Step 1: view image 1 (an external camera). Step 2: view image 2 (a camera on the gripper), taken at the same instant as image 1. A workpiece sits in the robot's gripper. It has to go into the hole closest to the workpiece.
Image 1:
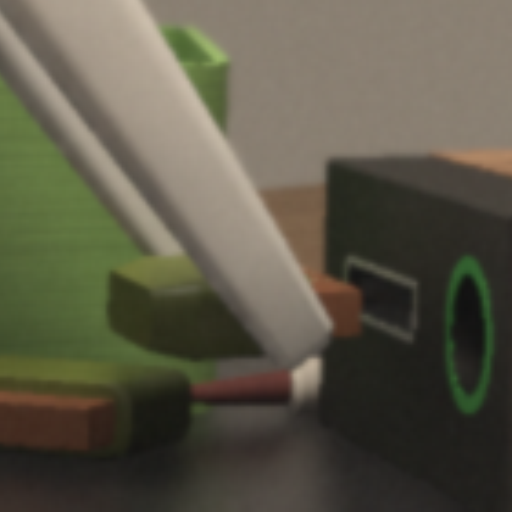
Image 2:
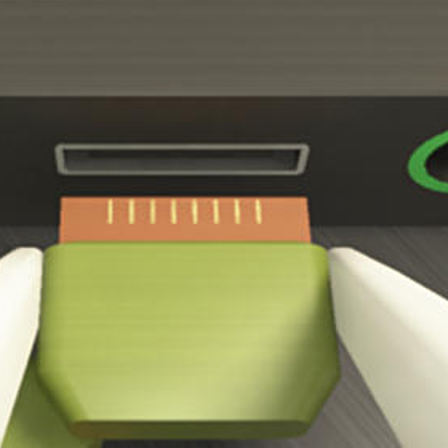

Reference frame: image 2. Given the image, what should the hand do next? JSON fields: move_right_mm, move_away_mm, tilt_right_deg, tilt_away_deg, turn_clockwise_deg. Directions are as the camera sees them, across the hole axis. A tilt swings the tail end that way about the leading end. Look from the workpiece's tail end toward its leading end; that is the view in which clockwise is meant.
{"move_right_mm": -0.1, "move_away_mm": 0.2, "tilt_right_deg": 0, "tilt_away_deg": 0, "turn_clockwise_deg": 0}
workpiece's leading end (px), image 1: [329, 298]
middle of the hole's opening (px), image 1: [379, 297]
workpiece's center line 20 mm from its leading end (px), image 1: [200, 305]
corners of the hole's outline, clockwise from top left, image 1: [348, 261], [413, 287], [411, 335], [347, 306]
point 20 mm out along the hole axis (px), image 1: [251, 303]
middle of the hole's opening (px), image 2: [181, 159]
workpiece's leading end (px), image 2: [183, 207]
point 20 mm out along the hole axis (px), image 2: [184, 288]
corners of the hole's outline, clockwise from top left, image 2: [62, 148], [302, 148], [296, 170], [65, 170]
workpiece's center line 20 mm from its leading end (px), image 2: [186, 344]
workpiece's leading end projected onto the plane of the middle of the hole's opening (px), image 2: [182, 159]
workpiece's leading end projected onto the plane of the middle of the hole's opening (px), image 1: [379, 296]
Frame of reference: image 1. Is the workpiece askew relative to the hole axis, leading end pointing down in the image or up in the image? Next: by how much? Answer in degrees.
0.3° up
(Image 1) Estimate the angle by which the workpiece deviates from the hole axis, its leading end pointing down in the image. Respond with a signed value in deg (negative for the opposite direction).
-0.3
